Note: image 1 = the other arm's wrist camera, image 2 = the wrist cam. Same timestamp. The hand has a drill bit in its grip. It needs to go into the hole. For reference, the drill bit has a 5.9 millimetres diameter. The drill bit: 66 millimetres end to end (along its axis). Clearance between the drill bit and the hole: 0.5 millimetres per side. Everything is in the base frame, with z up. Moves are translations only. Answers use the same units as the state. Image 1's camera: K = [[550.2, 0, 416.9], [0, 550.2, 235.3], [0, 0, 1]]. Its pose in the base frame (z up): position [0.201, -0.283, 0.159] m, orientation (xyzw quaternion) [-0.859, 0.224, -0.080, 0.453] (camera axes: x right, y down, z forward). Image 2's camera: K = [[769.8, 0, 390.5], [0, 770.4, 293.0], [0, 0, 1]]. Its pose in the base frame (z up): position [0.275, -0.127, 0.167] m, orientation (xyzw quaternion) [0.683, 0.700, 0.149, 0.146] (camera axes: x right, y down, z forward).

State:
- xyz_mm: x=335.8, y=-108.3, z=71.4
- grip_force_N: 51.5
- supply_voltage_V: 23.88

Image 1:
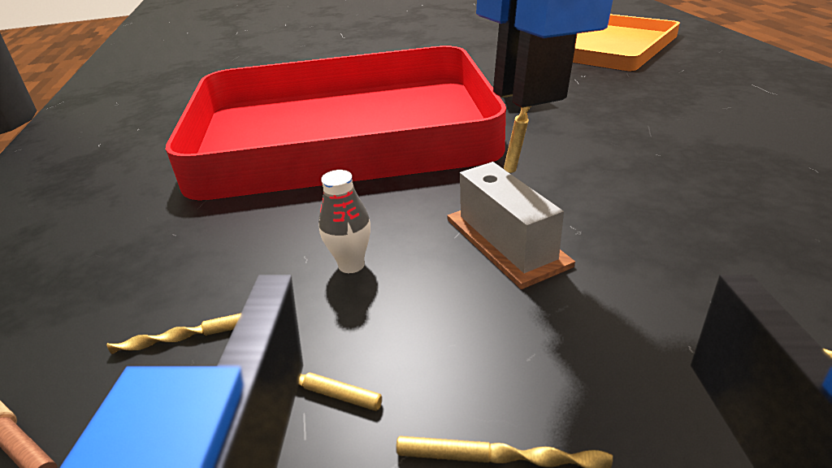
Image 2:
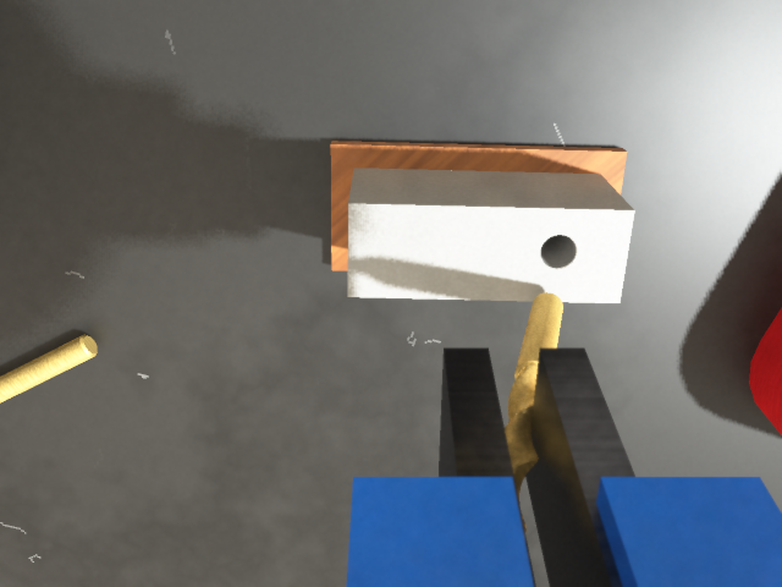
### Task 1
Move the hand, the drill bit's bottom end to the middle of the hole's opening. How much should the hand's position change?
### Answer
x=-10.1, y=1.4, z=-2.5

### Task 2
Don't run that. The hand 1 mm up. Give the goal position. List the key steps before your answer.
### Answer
Now at x=335.8, y=-108.3, z=71.4
Move by x=0.0, y=0.0, z=1.0
x: 335.8 + 0.0 = 335.8
y: -108.3 + 0.0 = -108.3
z: 71.4 + 1.0 = 72.4
Answer: x=335.8, y=-108.3, z=72.4
